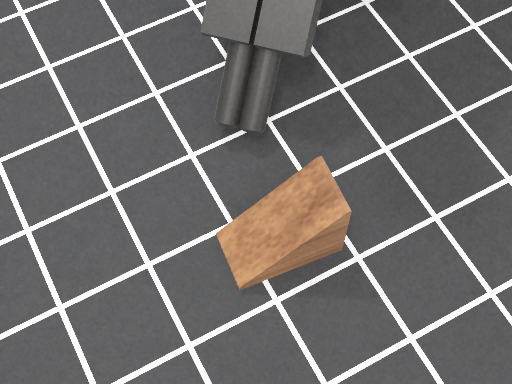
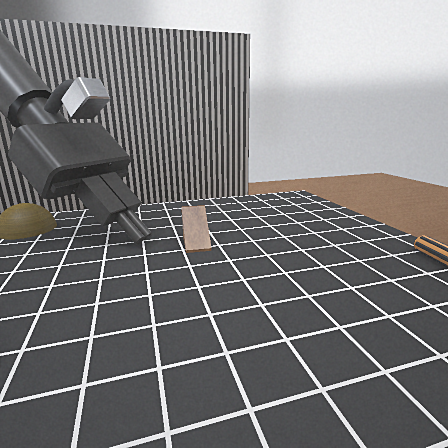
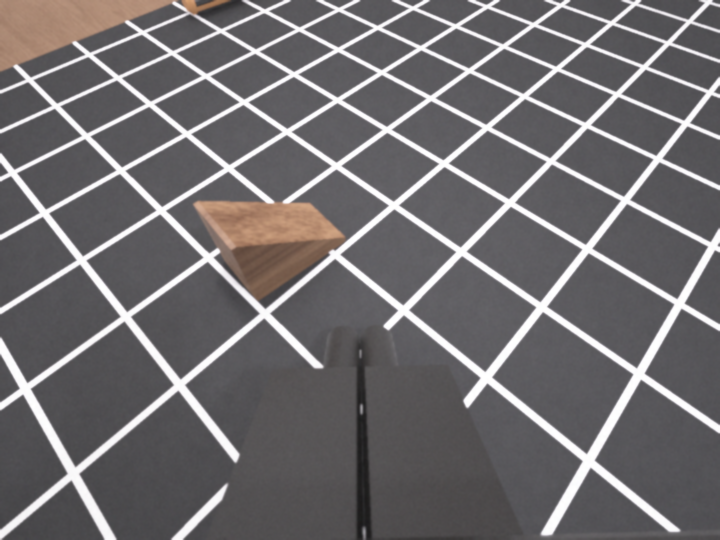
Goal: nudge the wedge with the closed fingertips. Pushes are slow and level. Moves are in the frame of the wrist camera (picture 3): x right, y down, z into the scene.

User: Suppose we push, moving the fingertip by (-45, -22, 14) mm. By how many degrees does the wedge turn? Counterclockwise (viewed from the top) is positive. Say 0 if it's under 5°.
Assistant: -27

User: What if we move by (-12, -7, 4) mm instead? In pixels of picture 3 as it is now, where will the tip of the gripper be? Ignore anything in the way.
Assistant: (327, 317)

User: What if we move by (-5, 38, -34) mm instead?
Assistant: (341, 498)

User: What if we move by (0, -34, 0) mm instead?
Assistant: (359, 247)

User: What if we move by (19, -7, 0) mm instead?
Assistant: (412, 319)

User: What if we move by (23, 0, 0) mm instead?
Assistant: (423, 339)
